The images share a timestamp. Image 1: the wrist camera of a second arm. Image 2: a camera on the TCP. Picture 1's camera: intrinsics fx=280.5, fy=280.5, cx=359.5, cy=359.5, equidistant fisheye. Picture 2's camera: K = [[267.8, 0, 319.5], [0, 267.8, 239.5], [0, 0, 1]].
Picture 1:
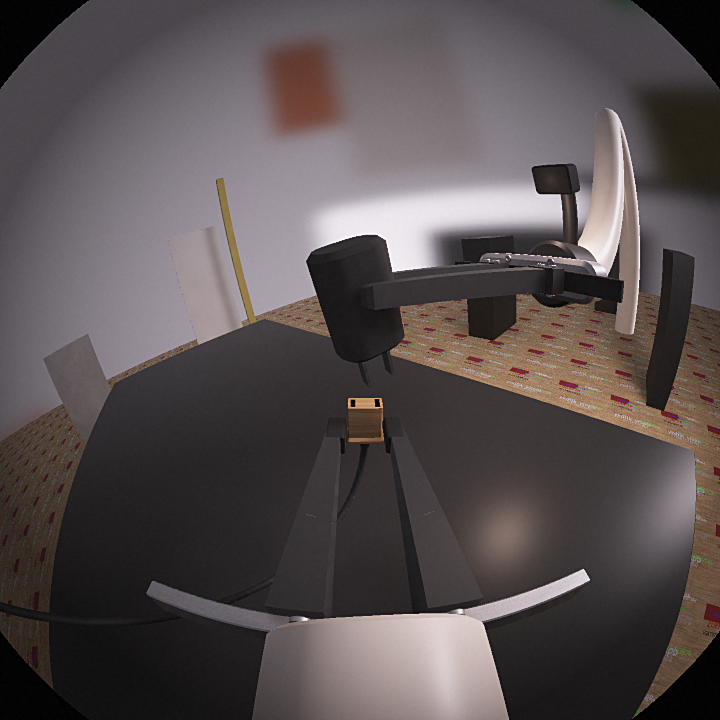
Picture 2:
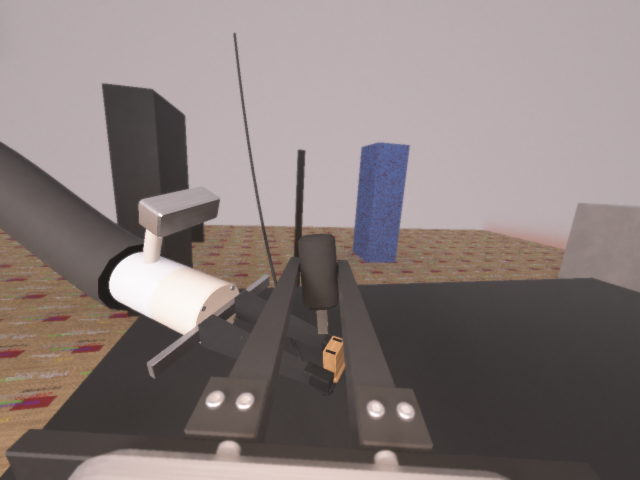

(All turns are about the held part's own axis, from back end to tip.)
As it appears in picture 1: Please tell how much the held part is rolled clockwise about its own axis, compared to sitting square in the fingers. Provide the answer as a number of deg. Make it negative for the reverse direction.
2
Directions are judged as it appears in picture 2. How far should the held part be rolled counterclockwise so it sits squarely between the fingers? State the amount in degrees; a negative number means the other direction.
2
